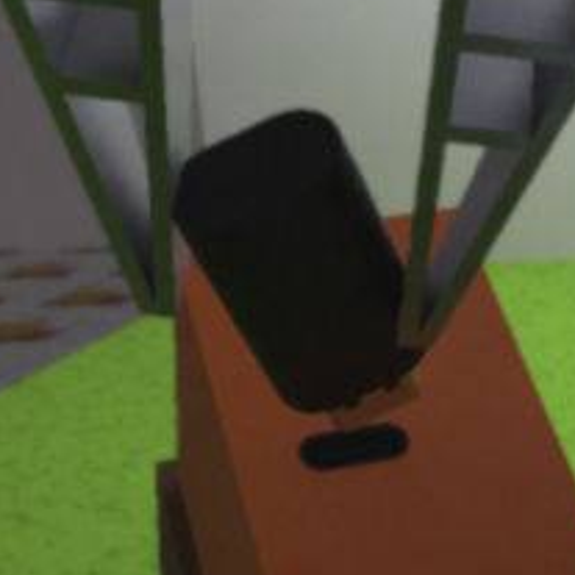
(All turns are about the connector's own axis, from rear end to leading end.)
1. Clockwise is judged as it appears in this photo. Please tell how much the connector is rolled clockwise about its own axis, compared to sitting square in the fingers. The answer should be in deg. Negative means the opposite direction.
-26
